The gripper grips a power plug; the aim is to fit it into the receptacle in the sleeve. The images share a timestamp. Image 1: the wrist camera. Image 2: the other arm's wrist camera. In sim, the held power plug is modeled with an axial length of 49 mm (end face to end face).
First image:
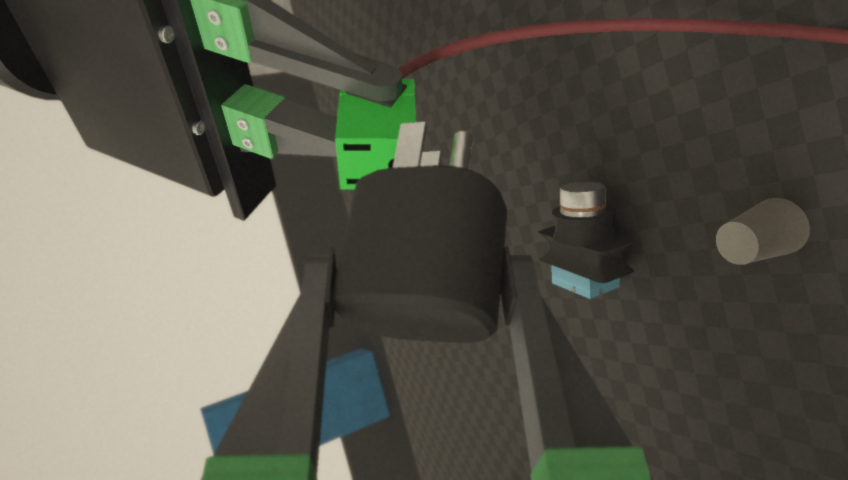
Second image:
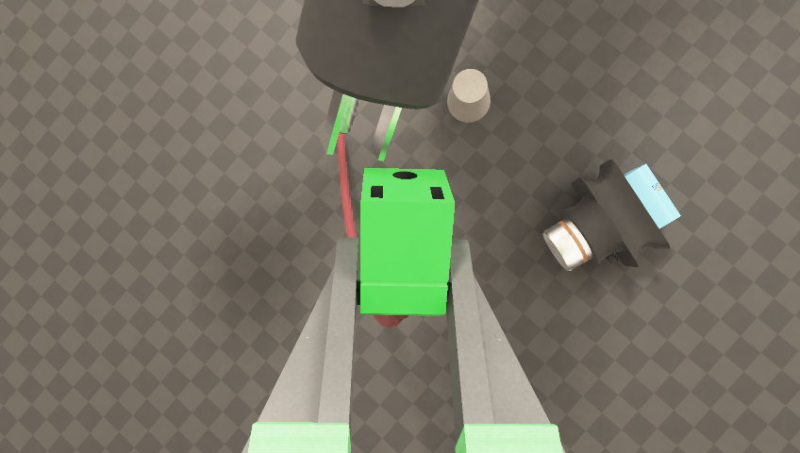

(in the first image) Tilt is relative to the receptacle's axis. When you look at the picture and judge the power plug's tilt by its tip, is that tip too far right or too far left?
The tip is too far right.
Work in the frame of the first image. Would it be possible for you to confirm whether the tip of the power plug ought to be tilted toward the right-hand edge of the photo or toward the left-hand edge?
It ought to be tilted toward the left-hand edge.
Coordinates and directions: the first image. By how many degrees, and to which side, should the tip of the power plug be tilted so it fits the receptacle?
10° to the left
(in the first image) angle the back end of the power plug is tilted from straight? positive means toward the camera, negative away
-16°
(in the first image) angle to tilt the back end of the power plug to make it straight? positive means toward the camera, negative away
+16°
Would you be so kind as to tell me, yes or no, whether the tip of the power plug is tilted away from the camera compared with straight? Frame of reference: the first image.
No
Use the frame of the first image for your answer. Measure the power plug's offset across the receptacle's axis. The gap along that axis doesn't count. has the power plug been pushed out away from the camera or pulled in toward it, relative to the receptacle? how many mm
pulled in toward the camera, 13.4 mm
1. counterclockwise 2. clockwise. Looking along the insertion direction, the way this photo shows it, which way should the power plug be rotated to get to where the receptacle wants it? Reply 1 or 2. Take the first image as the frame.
2
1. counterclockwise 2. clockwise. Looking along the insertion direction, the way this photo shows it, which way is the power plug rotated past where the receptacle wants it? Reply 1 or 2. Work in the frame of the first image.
1
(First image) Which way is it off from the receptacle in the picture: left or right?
Right
